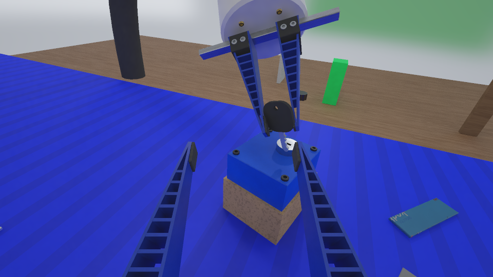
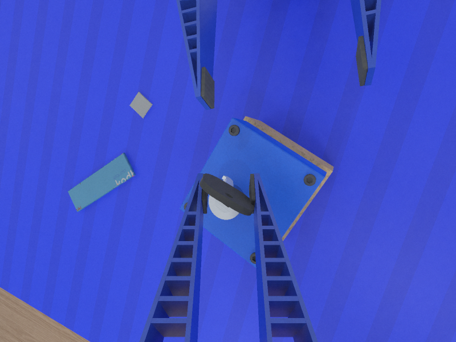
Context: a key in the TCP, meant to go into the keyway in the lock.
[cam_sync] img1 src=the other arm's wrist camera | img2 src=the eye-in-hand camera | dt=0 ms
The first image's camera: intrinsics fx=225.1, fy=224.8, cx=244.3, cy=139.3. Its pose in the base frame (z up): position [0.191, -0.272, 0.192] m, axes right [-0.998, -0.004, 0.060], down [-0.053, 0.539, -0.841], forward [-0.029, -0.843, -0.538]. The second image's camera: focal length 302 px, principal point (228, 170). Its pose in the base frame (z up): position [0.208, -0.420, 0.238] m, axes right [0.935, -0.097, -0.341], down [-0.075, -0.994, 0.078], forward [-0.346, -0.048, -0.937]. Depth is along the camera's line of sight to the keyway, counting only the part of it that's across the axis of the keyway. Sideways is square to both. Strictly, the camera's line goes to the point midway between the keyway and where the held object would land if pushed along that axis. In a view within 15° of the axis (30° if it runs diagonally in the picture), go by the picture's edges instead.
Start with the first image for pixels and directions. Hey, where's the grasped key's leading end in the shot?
(286, 150)
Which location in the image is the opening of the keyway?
(287, 143)
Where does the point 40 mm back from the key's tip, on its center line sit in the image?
(276, 108)
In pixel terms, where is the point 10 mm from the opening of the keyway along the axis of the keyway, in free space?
(289, 134)
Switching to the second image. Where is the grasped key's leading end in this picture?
(227, 178)
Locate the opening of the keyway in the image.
(224, 202)
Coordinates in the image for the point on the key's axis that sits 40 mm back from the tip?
(227, 198)
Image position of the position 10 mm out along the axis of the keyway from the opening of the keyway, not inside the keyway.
(218, 205)
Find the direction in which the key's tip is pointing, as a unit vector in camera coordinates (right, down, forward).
[0.00, -0.18, 0.98]
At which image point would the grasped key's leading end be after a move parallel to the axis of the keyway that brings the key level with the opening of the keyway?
(228, 178)
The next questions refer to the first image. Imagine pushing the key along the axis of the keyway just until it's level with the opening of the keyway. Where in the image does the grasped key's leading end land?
(286, 152)
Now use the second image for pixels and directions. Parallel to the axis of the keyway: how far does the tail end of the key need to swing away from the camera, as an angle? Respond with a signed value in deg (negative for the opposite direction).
+16
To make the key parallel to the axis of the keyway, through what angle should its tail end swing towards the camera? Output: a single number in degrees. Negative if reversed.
-16
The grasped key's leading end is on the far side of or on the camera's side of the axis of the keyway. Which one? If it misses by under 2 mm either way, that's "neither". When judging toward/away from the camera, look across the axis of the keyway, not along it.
Camera's side
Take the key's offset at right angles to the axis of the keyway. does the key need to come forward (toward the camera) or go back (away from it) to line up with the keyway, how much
back, 7.3 mm
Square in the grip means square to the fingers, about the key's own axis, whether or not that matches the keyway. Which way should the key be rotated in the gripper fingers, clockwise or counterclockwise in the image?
Counterclockwise
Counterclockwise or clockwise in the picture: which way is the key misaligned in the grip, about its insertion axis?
clockwise
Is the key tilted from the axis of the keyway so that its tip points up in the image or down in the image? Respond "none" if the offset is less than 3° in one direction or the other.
Up
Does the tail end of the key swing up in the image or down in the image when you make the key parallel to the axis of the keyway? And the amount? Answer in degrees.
Up, 13°
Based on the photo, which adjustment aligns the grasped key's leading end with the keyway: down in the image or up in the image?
Down
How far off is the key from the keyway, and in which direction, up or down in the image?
11.8 mm up
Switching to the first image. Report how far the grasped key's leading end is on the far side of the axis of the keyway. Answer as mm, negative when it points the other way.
-13.9
